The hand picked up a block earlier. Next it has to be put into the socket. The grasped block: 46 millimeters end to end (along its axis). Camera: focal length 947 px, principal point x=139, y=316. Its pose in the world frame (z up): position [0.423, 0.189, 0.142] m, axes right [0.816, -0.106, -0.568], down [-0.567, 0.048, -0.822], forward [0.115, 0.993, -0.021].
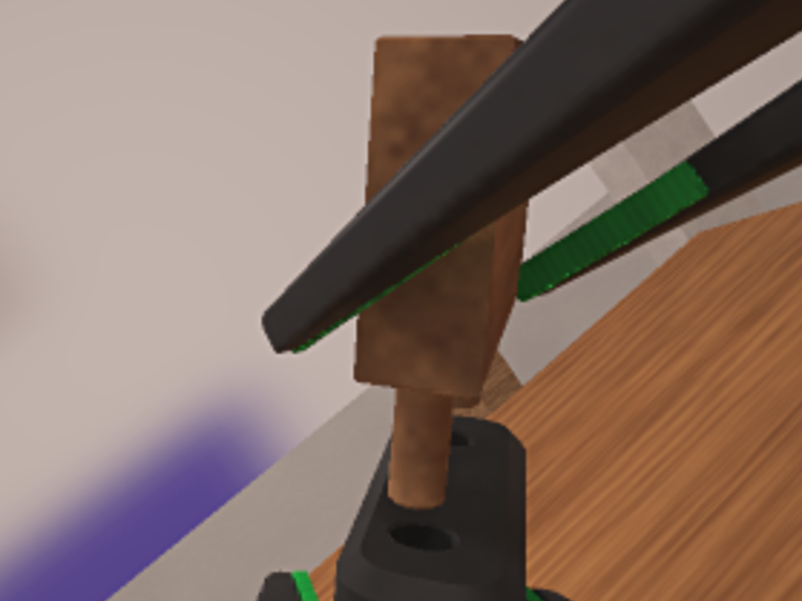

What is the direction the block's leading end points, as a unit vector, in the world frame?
[-0.53, 0.29, -0.80]
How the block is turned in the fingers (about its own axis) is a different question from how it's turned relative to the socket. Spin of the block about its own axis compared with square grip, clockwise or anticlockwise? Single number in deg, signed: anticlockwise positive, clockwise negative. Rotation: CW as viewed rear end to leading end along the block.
24
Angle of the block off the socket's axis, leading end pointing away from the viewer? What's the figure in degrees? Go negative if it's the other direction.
2
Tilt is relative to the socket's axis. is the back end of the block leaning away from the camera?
no
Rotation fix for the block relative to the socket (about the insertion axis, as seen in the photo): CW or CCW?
CCW
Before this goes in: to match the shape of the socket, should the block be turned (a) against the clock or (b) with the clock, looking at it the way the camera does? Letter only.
a
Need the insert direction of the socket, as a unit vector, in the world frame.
[-0.55, 0.26, -0.80]
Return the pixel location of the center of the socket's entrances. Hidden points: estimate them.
x=436, y=479
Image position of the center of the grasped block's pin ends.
x=439, y=445
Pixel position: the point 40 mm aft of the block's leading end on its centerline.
x=471, y=97
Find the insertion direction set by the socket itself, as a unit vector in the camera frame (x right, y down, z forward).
[-0.02, 0.98, 0.21]
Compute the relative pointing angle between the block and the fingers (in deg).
51°
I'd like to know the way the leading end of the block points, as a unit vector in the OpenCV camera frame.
[-0.01, 0.97, 0.25]
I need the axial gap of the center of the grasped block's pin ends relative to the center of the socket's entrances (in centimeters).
0.42 cm
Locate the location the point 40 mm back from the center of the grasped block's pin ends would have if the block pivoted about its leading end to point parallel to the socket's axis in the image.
x=471, y=97
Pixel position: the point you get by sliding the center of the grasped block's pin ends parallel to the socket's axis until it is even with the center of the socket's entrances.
x=436, y=478
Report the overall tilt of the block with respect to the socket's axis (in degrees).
2°
